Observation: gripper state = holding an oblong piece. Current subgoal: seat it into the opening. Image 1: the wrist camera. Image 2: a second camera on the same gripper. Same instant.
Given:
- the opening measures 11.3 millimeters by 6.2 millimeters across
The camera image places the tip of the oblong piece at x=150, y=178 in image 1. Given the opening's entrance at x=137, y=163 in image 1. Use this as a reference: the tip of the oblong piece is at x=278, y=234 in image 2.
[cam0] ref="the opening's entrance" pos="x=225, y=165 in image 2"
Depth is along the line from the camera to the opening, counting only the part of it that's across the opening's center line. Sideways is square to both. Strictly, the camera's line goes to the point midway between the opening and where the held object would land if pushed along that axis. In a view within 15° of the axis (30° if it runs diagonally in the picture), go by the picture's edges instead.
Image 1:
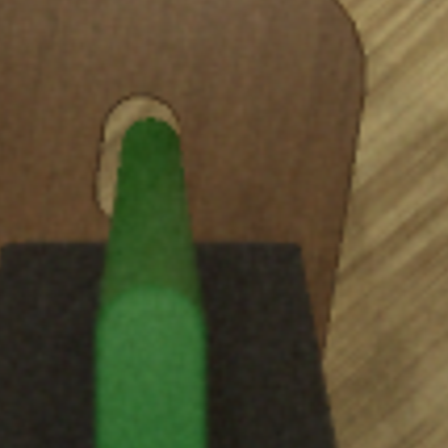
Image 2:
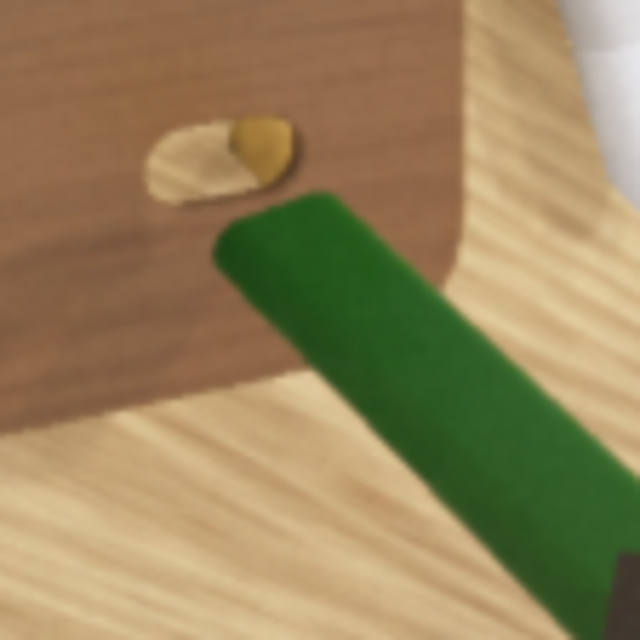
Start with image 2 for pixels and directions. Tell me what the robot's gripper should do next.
Tilt the oblong piece's rear end 3 degrees left and 3 degrees toward the camera, pivoting on its tip. Twist it 8 degrees clockwise, as seen from its rear end. Shift the oblong piece 0.13 cm toward the camera. Then slide it straight in.
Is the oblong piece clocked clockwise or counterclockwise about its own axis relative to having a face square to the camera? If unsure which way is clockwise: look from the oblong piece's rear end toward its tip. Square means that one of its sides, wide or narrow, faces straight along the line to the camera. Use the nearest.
clockwise
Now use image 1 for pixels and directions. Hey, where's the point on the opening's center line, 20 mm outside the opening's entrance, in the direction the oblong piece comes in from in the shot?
x=130, y=205
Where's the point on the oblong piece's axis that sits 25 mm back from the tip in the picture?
x=150, y=217
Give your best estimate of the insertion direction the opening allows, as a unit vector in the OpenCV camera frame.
[0.02, -0.13, 0.99]
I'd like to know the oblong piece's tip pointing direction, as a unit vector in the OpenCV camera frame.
[0.00, -0.07, 1.00]
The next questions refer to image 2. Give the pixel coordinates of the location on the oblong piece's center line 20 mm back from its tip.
x=417, y=370
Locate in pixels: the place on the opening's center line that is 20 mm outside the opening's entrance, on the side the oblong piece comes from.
x=337, y=291
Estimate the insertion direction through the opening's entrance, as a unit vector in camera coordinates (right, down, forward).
[-0.49, -0.48, 0.72]
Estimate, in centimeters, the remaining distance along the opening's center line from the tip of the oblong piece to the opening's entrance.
0.88 cm
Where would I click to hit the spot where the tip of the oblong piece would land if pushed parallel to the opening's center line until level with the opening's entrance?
x=231, y=180
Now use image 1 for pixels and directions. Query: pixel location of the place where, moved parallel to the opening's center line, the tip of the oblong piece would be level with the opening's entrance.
x=152, y=161
